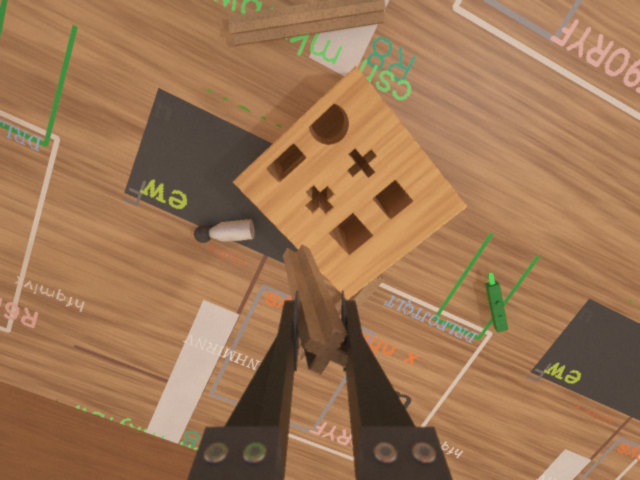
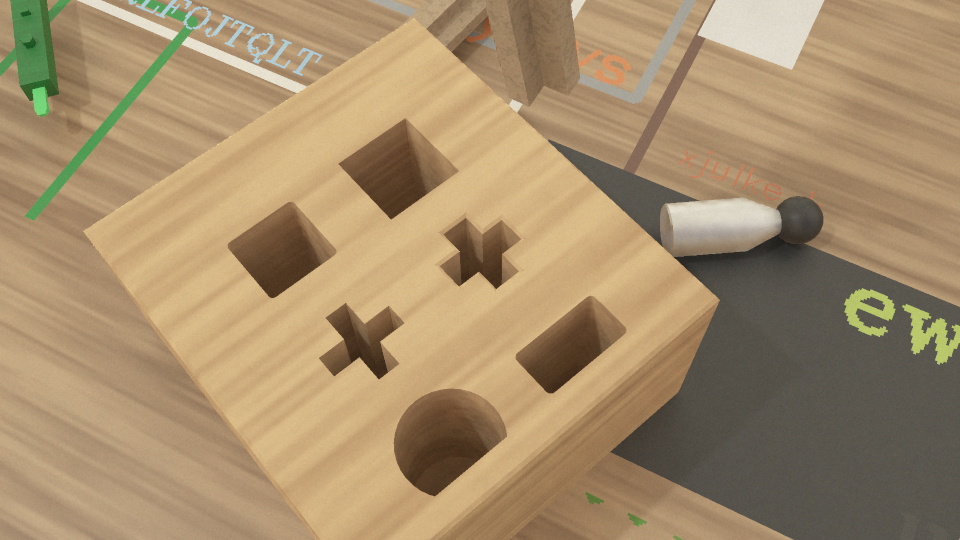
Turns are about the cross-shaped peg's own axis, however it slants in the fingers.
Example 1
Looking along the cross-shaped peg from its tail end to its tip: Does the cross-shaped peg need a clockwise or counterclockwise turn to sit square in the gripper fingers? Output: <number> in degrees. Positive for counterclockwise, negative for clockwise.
31
